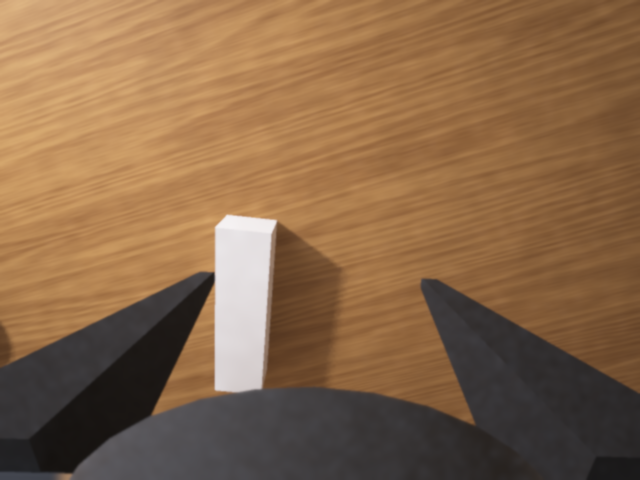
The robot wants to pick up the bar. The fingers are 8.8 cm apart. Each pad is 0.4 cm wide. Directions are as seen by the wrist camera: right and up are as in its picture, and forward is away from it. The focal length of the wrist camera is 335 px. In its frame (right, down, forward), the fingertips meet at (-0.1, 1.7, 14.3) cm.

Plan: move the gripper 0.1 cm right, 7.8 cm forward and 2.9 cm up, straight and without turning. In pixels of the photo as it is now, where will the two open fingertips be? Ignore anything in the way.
(253, 219) and (386, 224)

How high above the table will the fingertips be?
2.9 cm

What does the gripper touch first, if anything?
Nothing

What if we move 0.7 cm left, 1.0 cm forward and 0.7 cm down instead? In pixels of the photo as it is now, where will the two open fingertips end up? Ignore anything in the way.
(206, 289) and (398, 295)

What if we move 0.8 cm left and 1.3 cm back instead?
(184, 279) and (410, 286)

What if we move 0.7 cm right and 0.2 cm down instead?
(231, 281) and (436, 287)
